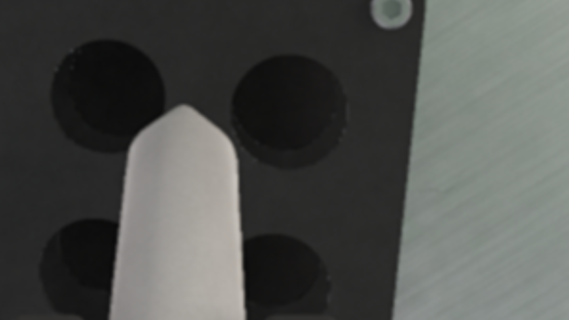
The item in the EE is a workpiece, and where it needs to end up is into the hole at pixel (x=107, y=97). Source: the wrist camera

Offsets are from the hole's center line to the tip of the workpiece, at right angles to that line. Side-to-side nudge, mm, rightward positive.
-12.2 mm
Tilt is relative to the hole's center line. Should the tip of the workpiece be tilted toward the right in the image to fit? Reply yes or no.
yes
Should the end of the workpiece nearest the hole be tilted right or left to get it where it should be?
right
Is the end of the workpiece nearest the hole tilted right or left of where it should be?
left
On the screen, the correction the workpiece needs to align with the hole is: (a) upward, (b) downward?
(a) upward
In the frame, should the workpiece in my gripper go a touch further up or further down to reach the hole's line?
up
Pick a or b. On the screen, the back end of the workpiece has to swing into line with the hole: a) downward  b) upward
b
